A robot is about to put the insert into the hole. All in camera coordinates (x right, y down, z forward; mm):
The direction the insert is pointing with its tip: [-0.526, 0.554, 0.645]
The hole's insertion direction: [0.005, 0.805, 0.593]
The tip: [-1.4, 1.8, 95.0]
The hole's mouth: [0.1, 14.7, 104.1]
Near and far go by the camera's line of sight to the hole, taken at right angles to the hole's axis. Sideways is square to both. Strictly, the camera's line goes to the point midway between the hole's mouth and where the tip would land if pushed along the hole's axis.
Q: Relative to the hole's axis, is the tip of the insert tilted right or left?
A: Left
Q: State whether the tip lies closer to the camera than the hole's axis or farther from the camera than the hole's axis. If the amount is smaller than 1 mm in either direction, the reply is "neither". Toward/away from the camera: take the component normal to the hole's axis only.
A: neither
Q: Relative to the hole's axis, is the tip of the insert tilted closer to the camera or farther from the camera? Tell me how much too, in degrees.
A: 13° farther
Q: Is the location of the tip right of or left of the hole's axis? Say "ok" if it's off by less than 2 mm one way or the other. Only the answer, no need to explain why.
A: ok
